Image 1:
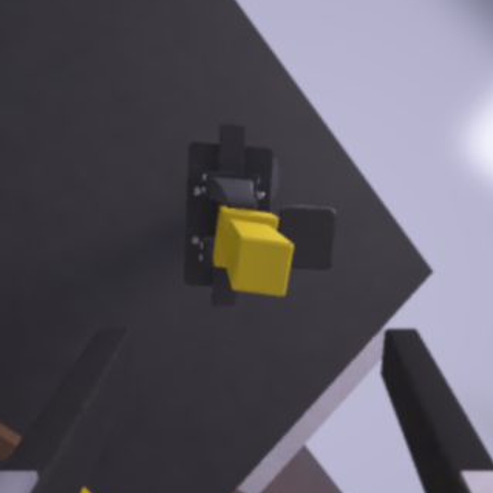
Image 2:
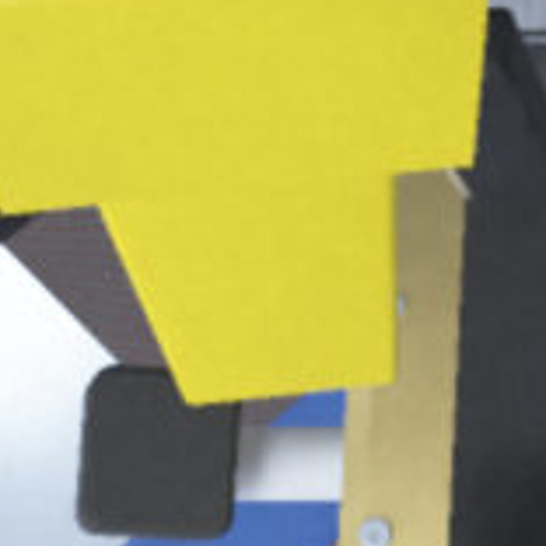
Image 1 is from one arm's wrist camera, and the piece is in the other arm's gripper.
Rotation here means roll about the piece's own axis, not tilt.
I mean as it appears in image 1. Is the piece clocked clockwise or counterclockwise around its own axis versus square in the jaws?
Clockwise
